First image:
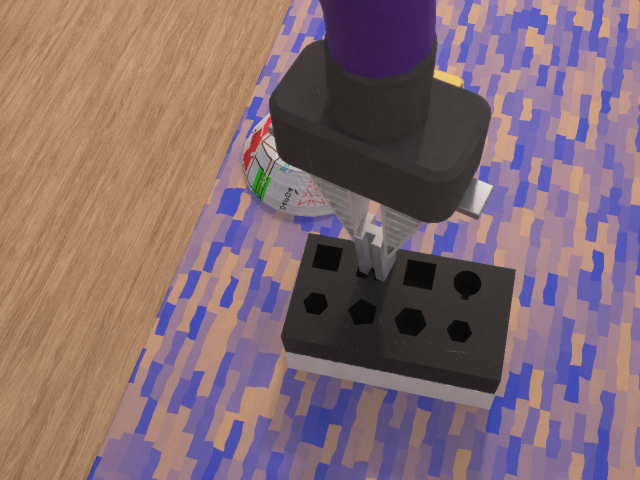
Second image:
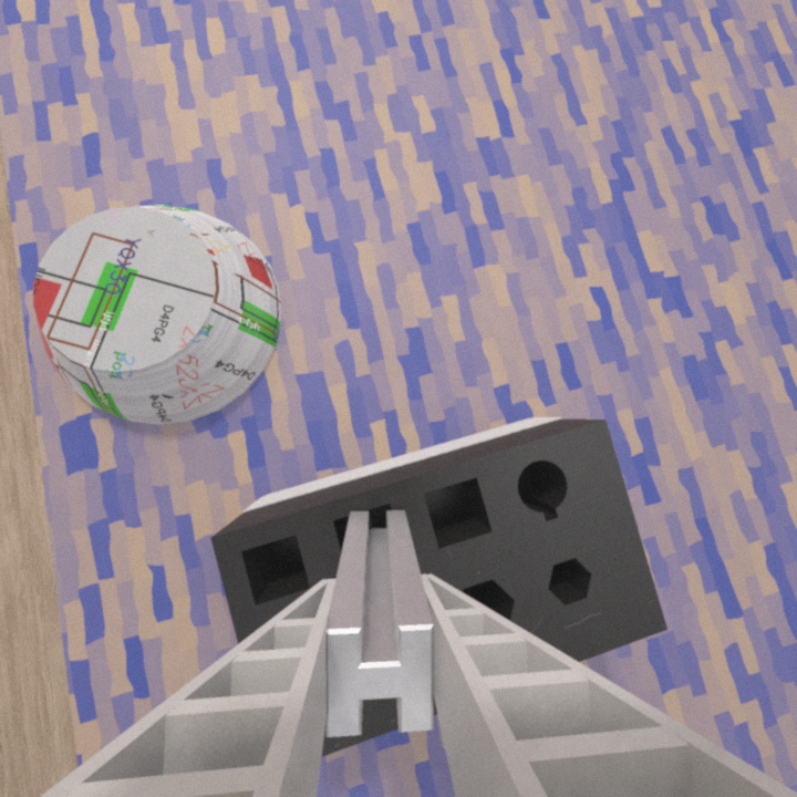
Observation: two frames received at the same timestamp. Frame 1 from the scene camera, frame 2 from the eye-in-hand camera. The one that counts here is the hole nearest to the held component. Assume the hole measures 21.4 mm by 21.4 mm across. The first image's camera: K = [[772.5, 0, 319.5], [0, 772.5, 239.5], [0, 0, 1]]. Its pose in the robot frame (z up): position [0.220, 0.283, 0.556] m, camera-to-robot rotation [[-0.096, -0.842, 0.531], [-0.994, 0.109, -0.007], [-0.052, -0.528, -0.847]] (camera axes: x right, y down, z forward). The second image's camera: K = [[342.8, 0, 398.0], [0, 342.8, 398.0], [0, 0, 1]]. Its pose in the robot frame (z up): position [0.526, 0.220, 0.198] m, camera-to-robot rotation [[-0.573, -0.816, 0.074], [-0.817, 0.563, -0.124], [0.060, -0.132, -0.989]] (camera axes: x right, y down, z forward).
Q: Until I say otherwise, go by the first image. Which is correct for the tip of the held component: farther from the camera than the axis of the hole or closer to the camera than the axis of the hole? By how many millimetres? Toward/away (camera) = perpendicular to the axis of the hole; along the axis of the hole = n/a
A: closer, 0.2 mm
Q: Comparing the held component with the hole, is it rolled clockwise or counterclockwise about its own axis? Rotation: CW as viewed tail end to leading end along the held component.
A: clockwise
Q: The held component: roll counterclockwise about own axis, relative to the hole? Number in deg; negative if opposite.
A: -15
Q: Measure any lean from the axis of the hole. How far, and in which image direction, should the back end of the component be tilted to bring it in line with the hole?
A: 3° to the right
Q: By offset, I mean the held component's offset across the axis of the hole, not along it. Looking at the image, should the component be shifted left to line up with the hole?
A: Yes
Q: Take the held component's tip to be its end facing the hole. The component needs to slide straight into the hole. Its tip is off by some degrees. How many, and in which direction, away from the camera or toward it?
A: 3 degrees, away from the camera.
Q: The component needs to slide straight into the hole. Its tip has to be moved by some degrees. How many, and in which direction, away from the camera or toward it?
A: 3 degrees, toward the camera.
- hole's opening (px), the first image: [373, 266]
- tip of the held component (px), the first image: [377, 265]
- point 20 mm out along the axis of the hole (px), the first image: [372, 253]
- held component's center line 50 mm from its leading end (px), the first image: [374, 237]
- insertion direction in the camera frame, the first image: [0.07, 0.46, 0.89]
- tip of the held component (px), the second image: [377, 537]
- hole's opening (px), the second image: [369, 540]
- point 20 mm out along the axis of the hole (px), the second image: [369, 564]
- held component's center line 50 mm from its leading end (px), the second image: [379, 633]
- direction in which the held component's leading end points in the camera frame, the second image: [-0.07, -0.01, 1.00]
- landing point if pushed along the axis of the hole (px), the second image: [377, 536]
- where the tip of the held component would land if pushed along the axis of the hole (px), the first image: [377, 266]
